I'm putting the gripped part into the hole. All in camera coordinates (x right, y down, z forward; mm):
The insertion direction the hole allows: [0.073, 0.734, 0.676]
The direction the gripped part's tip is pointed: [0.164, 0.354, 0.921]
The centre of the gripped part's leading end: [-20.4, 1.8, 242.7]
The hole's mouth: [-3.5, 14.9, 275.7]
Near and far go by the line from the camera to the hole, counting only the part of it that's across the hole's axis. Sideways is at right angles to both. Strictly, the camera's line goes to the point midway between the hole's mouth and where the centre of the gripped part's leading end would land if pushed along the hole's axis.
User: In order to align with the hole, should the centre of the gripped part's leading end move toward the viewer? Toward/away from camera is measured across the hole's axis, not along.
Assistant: No
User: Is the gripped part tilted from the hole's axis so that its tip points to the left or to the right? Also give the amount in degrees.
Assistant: 9° right
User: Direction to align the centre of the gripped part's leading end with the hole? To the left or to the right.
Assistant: Right
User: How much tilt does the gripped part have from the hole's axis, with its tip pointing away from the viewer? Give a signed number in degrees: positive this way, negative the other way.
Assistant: +25
